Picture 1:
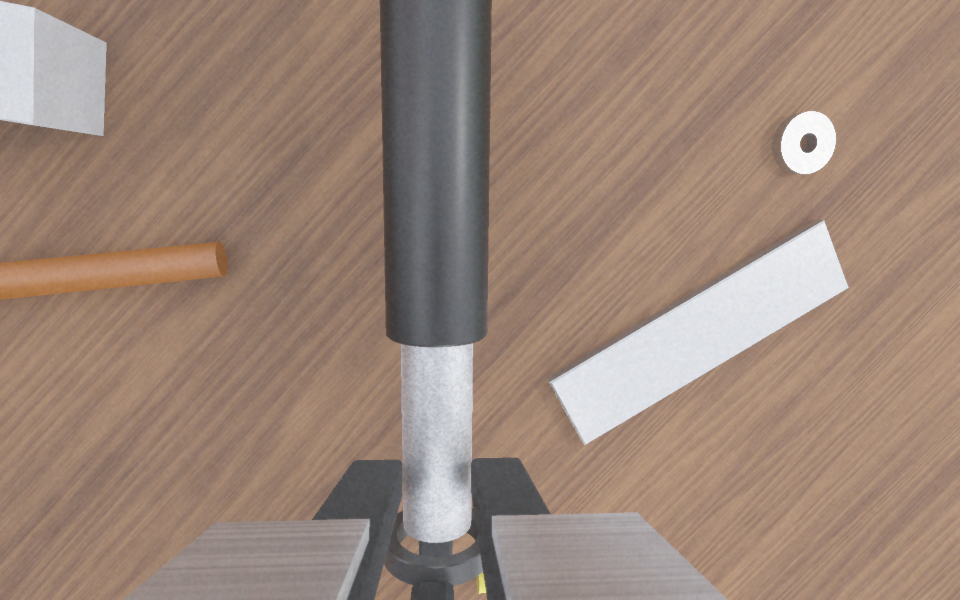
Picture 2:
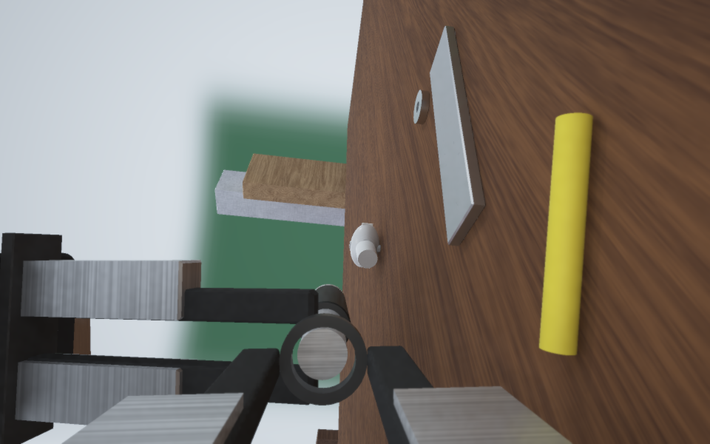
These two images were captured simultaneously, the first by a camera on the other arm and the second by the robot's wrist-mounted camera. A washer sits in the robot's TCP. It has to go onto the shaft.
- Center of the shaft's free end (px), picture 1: [437, 522]
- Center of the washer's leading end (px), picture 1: [438, 530]
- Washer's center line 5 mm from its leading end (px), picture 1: [438, 548]
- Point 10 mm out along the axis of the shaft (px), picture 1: [437, 558]
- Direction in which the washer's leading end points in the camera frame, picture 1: [0.01, -0.98, -0.18]
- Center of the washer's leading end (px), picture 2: [323, 355]
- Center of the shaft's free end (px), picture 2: [322, 354]
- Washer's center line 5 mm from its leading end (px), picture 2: [323, 359]
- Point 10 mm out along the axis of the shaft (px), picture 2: [321, 362]
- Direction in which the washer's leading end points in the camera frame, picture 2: [-0.06, 0.07, 1.00]
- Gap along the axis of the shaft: 2.7 mm
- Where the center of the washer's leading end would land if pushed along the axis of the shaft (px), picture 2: [324, 353]
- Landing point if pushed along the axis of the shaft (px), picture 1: [438, 521]
